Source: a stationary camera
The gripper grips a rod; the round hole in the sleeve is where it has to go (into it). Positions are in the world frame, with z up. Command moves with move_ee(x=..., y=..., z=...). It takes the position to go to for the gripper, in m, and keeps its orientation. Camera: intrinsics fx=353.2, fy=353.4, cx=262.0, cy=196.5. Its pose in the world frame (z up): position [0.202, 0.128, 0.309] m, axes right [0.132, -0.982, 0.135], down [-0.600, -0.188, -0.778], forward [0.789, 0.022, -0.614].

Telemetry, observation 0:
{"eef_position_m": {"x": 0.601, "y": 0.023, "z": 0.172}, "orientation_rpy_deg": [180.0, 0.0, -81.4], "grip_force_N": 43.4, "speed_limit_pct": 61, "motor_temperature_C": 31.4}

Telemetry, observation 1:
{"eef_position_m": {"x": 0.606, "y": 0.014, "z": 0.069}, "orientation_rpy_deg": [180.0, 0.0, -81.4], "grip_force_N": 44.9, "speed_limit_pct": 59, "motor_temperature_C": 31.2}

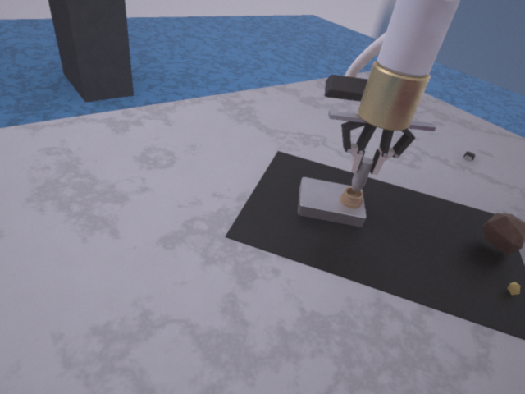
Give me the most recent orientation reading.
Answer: [180.0, 0.0, -81.4]

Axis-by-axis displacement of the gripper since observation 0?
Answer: {"x": 0.005, "y": -0.009, "z": -0.103}
